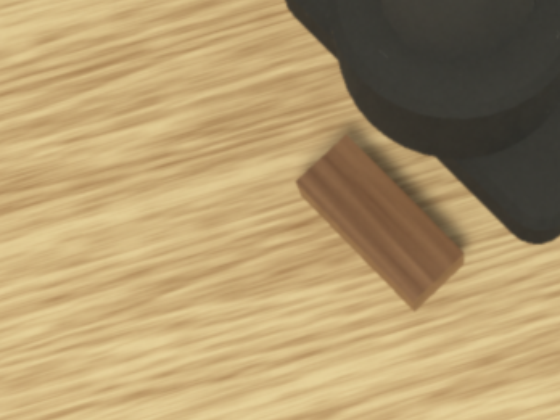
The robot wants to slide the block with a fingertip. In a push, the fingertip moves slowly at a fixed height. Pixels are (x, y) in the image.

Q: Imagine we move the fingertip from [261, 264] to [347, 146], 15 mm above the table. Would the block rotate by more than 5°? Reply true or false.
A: true

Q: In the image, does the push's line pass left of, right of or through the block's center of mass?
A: Left of it

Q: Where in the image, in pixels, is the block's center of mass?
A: [380, 223]
